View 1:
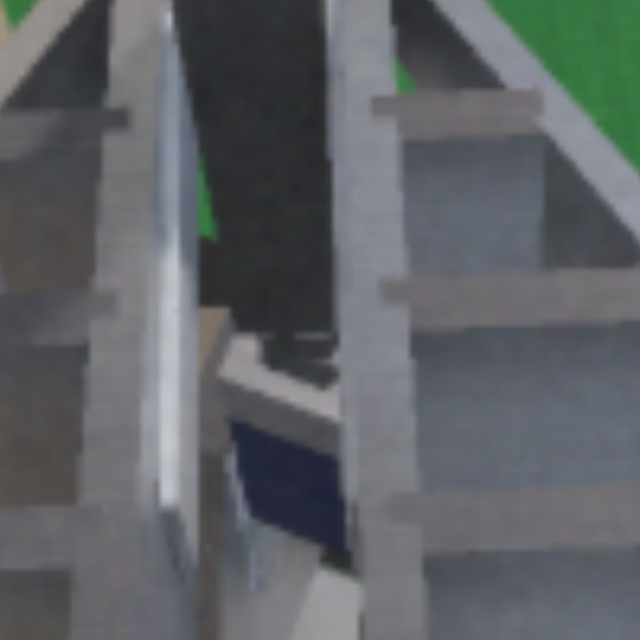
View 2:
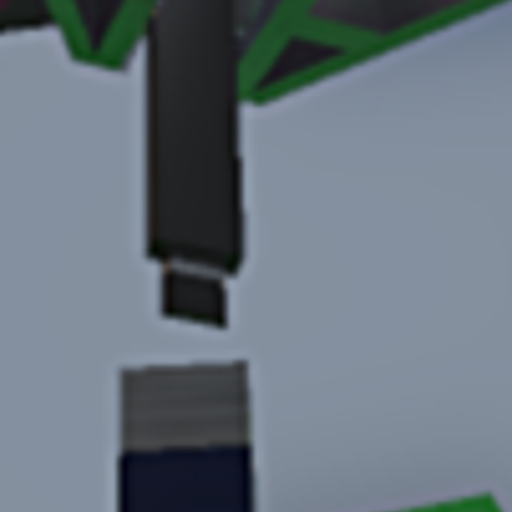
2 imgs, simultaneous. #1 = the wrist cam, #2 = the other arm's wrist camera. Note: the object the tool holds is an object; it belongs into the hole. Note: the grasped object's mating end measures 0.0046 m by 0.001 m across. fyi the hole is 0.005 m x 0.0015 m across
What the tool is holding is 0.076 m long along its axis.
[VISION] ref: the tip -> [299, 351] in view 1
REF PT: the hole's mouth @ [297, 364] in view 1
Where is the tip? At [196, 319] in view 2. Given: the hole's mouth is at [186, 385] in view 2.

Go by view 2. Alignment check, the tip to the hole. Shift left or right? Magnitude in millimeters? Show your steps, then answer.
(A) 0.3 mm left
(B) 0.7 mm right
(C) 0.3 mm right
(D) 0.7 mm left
Tip at [196, 319], hole at [186, 385]
Gap along the axis ≈ 4.5 mm
Pushed straight in, it lands at [197, 376]
Its miss has a component of 11.9 px right
Scale that way ≈ 16.2 px/mm
Offset = 11.9 / 16.2 = 0.7 mm
Final answer: D
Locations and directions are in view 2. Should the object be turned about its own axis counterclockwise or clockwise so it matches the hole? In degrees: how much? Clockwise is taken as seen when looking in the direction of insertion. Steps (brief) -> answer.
Across its tip, its midline runs from [163, 312] to [229, 326]
Matched to the hole, that would run from [161, 321] to [231, 317]
So it's rolled about 23° counterclockwise
Final answer: clockwise, 23°
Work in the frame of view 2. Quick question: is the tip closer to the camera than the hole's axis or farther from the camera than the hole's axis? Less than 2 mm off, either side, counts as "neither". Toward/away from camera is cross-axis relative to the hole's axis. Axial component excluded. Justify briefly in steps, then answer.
View 2: tip at [196, 319], hole at [186, 385]
View 1: tip at [299, 351], hole at [297, 364]
Let g be the gap along the axis, d the offset away from view 2's camera, and s the offset to the right in view 2
s ≈ 0.7 mm
In view 2 it looks 4.1 mm out along the axis: 0.8 g - 0.6 d = 4.1
In view 1 it looks 0.6 mm out along the axis: 0.37 g + 0.83 d - 0.42 s = 0.6
Solving: g = 4.4 mm, d = -0.9 mm
Final answer: neither
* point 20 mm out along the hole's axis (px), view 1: [273, 209]
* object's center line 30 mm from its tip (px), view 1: [261, 89]
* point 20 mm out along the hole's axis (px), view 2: [181, 152]
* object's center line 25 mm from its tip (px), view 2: [190, 47]
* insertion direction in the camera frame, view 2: [0.02, 0.77, -0.63]
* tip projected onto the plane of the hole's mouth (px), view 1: [304, 383]
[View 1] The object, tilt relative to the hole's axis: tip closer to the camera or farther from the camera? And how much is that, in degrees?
0°
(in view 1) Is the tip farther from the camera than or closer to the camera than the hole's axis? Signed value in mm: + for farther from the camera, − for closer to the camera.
-1.1
